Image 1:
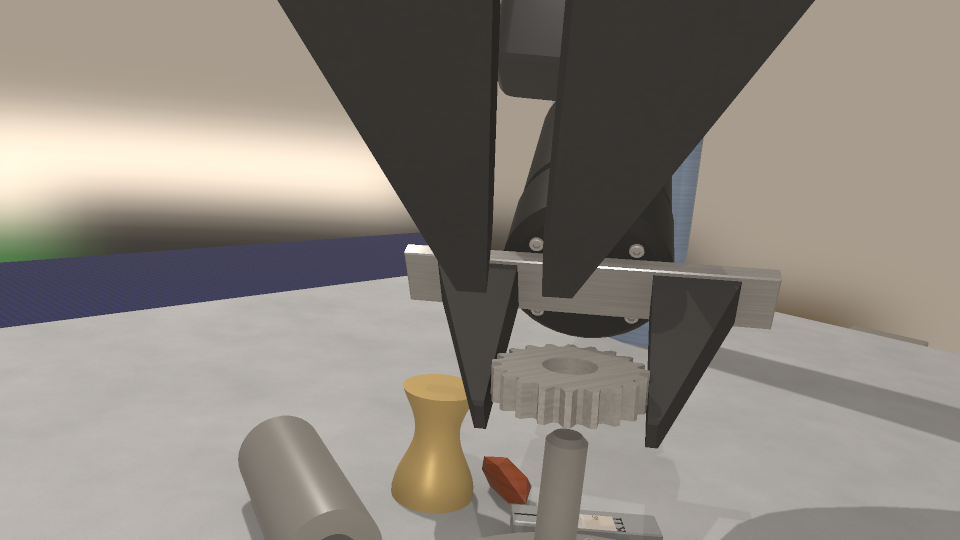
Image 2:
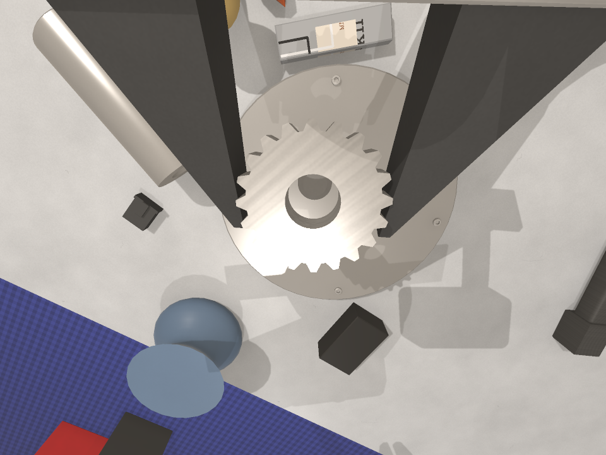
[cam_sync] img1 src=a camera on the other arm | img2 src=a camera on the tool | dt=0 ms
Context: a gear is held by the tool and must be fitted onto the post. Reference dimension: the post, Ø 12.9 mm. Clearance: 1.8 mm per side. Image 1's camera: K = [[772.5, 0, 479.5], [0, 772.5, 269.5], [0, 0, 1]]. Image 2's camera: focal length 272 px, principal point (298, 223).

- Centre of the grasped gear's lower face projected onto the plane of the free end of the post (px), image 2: (311, 187)
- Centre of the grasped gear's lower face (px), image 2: (313, 194)
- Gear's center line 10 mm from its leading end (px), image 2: (312, 202)

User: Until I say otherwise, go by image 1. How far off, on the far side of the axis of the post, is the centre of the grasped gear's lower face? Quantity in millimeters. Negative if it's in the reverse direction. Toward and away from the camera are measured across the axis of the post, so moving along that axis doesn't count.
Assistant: -1.4
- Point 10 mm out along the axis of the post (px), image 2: (316, 189)
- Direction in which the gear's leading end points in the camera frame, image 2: [0.06, -0.32, 0.95]
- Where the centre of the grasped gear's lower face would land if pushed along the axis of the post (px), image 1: (563, 435)

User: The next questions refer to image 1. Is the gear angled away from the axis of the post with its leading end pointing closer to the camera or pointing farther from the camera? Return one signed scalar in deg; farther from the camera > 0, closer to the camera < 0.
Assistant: 0
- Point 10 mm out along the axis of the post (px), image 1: (571, 403)
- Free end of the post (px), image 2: (315, 184)
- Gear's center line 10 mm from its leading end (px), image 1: (570, 366)

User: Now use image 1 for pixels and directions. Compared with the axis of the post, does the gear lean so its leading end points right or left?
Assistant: Right

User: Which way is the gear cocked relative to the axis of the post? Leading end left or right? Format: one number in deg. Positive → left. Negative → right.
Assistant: -3
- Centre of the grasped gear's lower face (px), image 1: (568, 398)
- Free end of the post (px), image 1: (567, 434)
